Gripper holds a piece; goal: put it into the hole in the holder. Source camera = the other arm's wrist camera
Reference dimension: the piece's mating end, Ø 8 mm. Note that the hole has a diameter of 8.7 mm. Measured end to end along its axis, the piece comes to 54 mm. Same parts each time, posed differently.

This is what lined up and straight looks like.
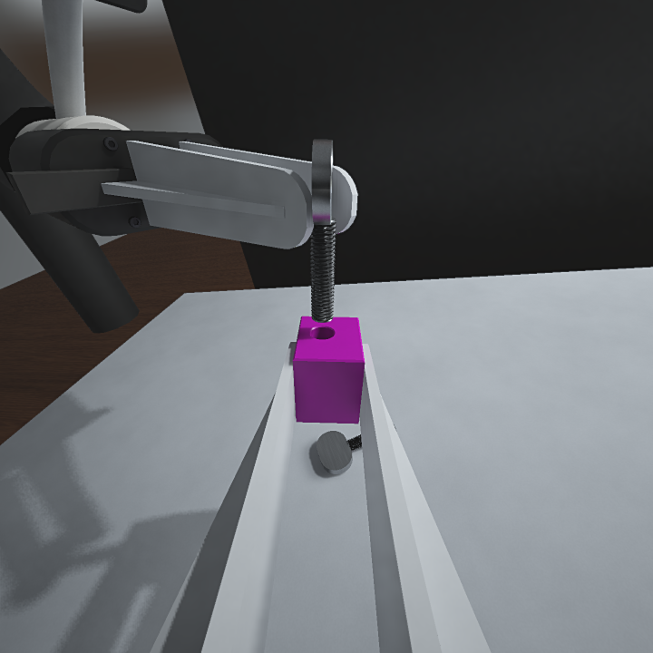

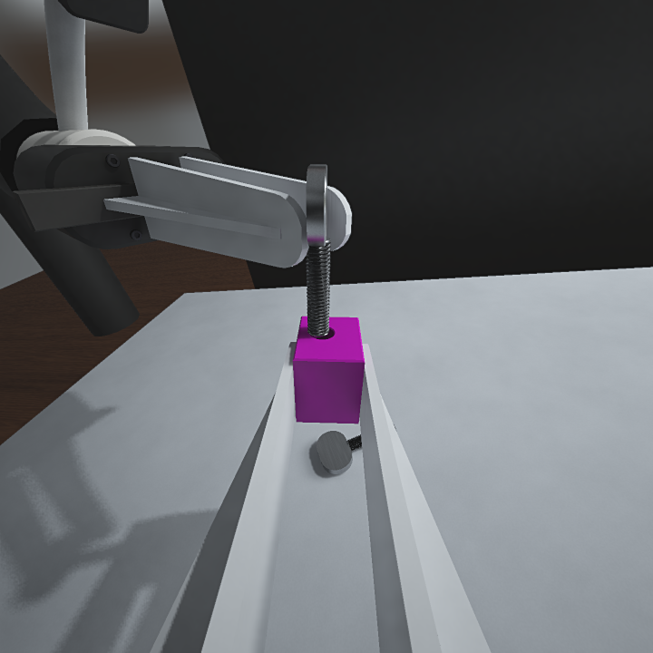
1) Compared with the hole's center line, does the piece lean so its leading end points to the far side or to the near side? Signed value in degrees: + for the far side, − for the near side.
0

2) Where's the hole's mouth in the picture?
(322, 332)

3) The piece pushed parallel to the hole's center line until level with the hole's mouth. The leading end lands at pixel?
(318, 331)

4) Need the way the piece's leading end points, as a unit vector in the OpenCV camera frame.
[-0.01, 0.85, 0.52]

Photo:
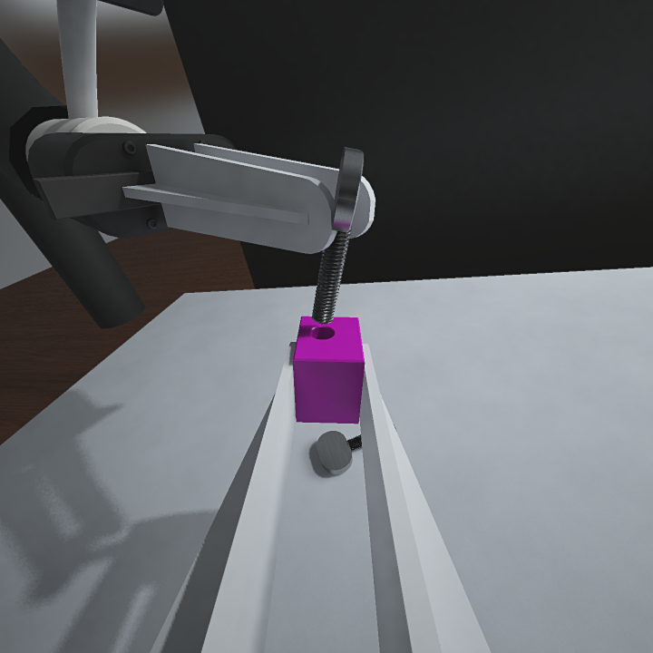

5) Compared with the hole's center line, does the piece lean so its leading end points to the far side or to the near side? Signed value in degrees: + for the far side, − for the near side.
+1

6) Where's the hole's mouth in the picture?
(322, 332)

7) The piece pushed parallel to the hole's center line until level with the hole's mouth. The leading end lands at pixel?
(322, 329)

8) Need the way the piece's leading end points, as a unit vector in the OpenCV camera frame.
[-0.16, 0.83, 0.53]

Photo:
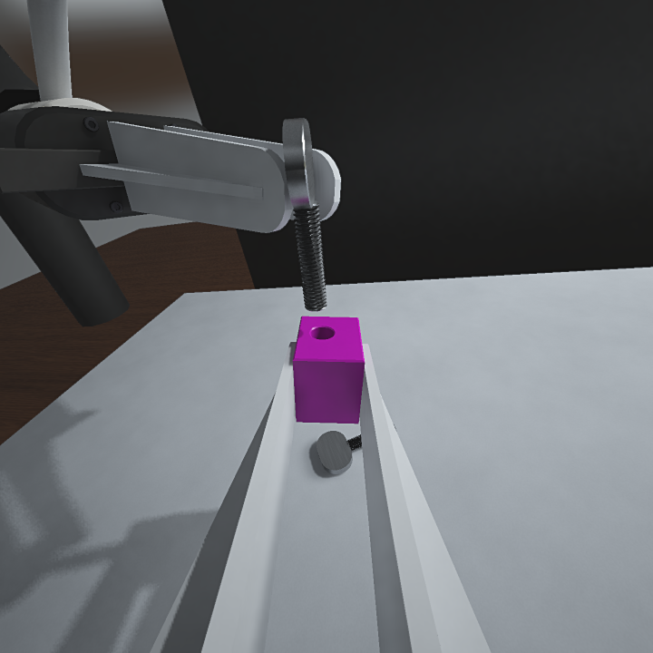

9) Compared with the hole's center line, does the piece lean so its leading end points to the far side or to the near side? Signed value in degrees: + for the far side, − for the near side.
+1

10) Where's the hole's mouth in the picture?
(322, 332)

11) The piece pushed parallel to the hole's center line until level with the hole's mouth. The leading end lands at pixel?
(316, 332)

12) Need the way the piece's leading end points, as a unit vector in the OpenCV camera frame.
[0.07, 0.85, 0.53]

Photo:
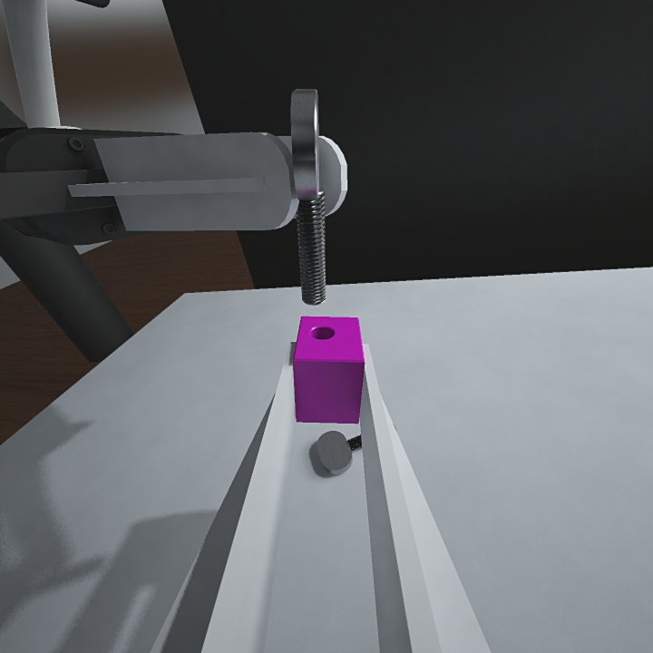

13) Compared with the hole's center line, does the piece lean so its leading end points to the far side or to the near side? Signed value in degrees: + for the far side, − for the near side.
+9

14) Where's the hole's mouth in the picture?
(322, 332)

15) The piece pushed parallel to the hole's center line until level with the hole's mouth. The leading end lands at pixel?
(314, 338)

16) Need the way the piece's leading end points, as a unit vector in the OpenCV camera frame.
[0.01, 0.76, 0.65]

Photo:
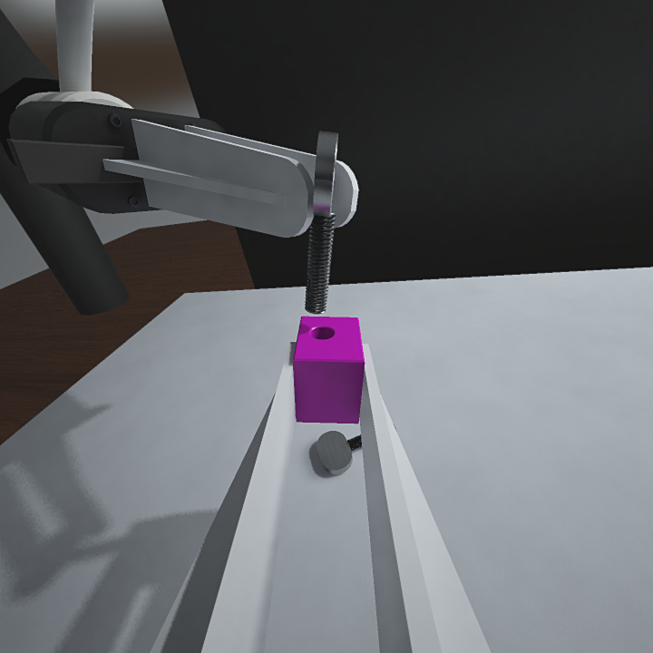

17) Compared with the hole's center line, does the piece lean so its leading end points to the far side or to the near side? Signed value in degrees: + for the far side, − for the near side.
0

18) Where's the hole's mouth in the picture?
(322, 332)

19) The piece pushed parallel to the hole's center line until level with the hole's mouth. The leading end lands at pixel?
(315, 328)

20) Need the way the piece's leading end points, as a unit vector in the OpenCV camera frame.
[-0.09, 0.85, 0.52]

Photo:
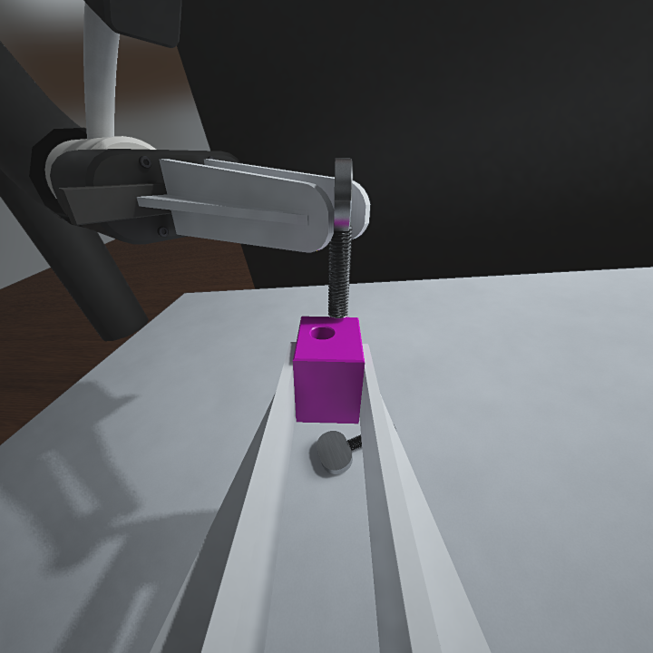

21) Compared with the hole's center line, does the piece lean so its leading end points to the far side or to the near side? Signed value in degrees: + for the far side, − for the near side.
-1

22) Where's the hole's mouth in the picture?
(322, 332)

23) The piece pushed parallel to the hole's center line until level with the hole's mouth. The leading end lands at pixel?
(337, 318)

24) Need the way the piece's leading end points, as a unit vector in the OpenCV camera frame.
[-0.01, 0.86, 0.50]
